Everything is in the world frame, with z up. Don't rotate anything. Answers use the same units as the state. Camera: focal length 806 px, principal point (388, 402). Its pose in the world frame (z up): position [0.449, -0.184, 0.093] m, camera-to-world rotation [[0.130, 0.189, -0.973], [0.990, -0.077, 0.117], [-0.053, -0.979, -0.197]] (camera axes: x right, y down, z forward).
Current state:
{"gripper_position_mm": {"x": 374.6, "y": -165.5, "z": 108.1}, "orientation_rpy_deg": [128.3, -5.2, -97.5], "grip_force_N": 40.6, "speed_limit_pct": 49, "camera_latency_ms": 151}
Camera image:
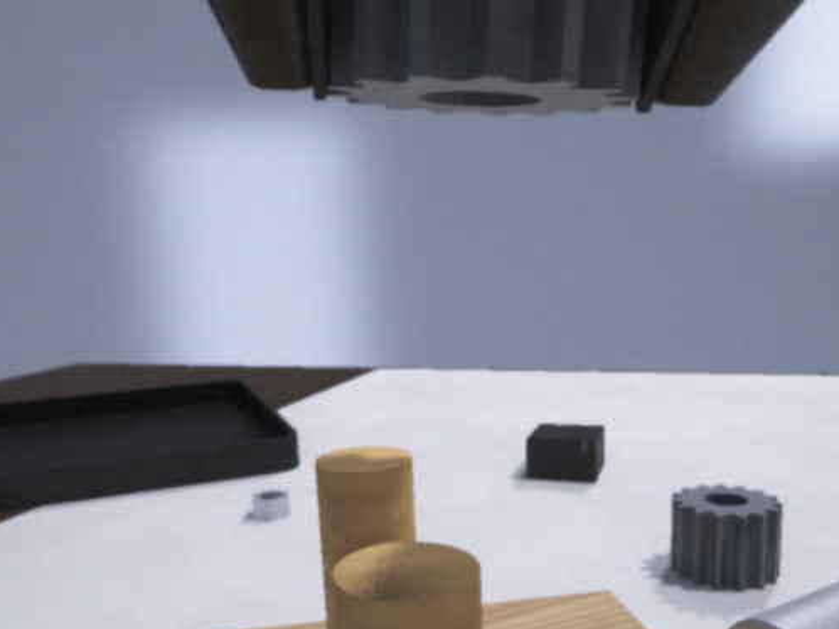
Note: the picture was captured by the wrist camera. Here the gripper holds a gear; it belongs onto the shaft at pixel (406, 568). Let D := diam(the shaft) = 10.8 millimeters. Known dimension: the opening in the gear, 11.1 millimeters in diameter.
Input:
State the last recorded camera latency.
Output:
151 ms

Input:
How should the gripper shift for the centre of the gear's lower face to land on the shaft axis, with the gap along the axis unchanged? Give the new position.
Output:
{"x": 393.7, "y": -176.7, "z": 108.1}
